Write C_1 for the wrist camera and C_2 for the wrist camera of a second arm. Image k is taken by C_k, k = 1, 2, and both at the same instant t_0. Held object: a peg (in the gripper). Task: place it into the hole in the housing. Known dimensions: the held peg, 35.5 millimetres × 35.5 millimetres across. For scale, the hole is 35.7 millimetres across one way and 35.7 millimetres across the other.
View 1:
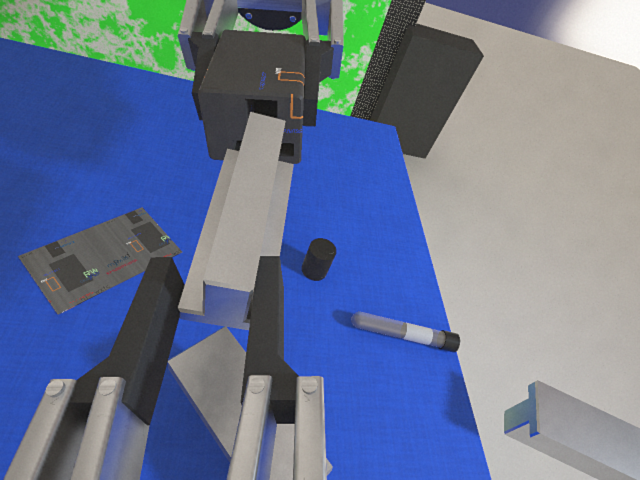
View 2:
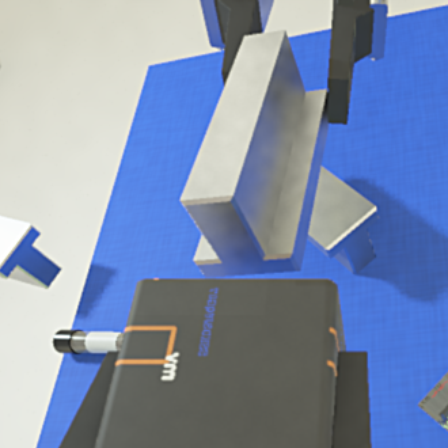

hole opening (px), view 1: [262, 129]
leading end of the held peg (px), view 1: [263, 143]
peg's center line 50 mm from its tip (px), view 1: [246, 217]
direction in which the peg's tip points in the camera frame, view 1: [0.07, -0.80, 0.59]
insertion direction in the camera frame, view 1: [-0.01, -0.75, 0.67]
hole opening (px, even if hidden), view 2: [234, 313]
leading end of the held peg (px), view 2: [230, 241]
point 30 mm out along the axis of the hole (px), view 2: [246, 235]
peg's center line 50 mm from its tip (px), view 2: [260, 141]
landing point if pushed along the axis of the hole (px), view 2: [220, 303]
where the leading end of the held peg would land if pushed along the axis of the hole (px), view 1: [267, 119]
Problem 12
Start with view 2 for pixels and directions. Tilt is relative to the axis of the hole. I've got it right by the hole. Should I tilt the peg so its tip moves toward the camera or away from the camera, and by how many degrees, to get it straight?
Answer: Tip away from the camera, 4°
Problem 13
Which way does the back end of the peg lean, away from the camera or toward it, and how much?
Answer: Away from the camera, 4 degrees.
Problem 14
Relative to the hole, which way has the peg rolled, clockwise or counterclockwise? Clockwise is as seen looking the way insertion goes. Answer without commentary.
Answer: clockwise
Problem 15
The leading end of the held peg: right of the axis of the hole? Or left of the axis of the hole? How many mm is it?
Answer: left, 4.6 mm
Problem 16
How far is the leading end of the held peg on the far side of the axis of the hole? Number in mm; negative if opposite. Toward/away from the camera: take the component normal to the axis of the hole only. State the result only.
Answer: -5.1
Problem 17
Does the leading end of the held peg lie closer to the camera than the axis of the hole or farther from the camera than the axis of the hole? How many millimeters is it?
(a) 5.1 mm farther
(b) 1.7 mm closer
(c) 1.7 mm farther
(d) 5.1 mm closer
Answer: d
